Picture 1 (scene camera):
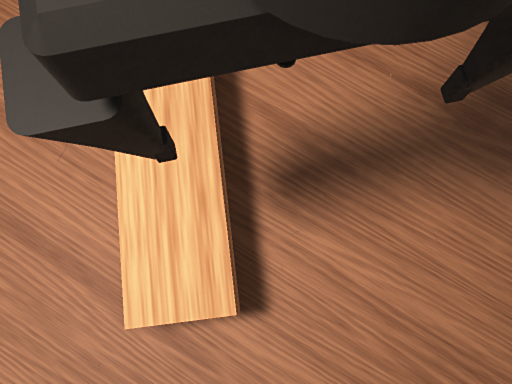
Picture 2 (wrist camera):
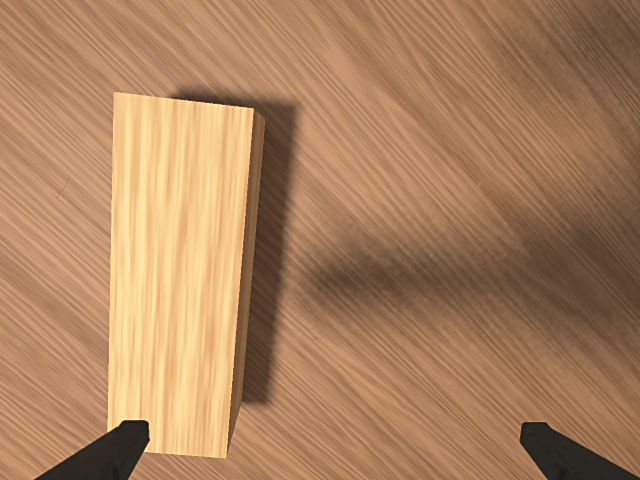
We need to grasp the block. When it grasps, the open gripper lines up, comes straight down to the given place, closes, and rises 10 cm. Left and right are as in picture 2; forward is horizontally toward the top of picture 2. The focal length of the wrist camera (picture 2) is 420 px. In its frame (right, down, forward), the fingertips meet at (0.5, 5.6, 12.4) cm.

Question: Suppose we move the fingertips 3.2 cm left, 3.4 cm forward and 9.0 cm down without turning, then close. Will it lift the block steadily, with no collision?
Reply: No.

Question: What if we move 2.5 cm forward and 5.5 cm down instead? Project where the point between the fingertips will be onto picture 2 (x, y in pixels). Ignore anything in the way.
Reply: (328, 290)

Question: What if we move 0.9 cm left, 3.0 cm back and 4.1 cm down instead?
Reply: (307, 434)
